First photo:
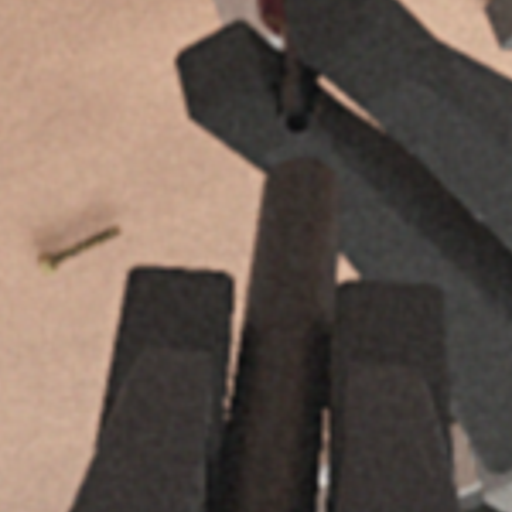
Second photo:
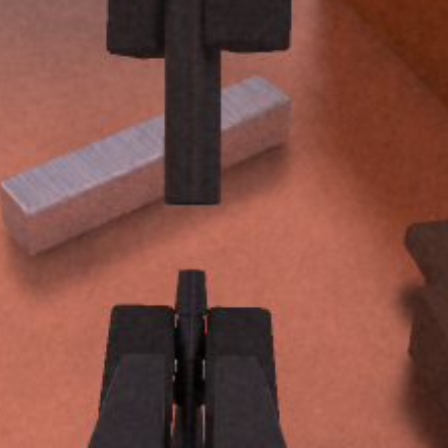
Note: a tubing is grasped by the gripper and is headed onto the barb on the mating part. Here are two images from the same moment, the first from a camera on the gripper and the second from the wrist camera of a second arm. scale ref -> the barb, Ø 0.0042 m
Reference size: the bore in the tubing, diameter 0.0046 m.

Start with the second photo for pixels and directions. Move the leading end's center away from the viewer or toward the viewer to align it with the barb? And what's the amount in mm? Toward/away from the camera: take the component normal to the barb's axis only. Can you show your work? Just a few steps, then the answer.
The second photo: leading end at [192, 204], barb at [192, 270]
The first photo: leading end at [303, 190], barb at [296, 123]
Let g be the gap along the axis, d the offset away from the second photo's camera, and s the offset to the right in the second photo
s ≈ -0.2 mm
In the second photo it looks 7.9 mm out along the axis: 1.0 g + 0.08 d = 7.9
In the first photo it looks 5.5 mm out along the axis: 0.52 g - 0.69 d - 0.5 s = 5.5
Solving: g = 8.0 mm, d = -1.8 mm
Final answer: away, 1.8 mm
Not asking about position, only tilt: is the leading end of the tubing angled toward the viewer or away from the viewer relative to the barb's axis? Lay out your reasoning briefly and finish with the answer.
If it were straight, the tubing would be seen about 89° from end-on
It's seen about 91° from end-on
Its rear end leans 91 - 89 = 2° away from the viewer, so its leading end points toward the viewer
Final answer: toward
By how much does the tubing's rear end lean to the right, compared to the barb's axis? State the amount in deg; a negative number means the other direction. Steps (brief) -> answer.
Leading end at [192, 204]
20 mm back along its center line: [192, 42]
If it were straight, that would be at [196, 42]
The difference has a component of 3.3 px to the left
At about 8.09 px/mm, that's 3.3 / 8.09 = 0.4 mm
Its rear end leans asin(0.4 / 20) = 1° that way, so its leading end points to the right
Final answer: -1
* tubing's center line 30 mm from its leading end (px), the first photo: [275, 423]
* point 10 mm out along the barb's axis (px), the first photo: [292, 187]
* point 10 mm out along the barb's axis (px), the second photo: [193, 189]
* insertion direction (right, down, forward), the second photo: [-0.02, 1.00, -0.06]
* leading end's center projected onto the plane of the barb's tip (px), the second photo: [190, 271]
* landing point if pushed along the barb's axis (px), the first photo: [306, 139]
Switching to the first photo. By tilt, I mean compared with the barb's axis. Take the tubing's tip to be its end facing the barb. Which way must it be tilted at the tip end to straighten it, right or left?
left
